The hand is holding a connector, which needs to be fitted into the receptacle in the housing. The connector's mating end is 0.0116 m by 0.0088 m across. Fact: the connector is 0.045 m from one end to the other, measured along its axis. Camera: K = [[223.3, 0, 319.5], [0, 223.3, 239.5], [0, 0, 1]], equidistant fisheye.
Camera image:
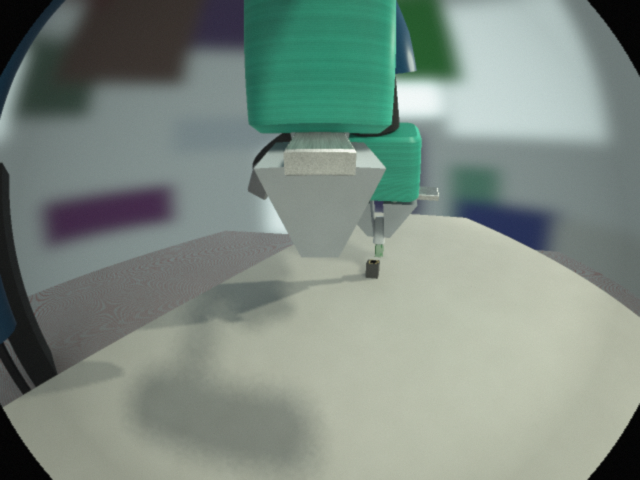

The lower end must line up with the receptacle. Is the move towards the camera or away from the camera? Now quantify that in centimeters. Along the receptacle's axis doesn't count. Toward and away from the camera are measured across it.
Hard to tell from this view: somewhere between 0.4 cm towards and 1.2 cm away. I'd look again from closer, or from another side.
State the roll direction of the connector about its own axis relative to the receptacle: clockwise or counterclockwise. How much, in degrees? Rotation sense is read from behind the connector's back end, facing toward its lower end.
Can't tell exactly from this view: somewhere between 34° clockwise and 13° counterclockwise. A closer look or another angle would help.
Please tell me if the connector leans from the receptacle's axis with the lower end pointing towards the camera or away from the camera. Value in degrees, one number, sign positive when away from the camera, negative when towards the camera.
0
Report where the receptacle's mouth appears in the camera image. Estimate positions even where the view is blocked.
[373, 261]
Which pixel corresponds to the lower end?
[378, 255]
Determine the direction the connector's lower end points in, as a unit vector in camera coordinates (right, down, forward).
[0.01, 0.98, 0.22]
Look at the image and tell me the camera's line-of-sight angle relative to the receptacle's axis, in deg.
72°
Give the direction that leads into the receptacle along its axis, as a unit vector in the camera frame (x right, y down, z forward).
[0.01, 0.98, 0.22]
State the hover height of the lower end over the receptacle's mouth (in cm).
0.7 cm
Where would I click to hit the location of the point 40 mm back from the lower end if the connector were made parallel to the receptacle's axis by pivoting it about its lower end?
[379, 221]
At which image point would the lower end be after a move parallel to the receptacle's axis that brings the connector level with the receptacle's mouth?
[377, 262]
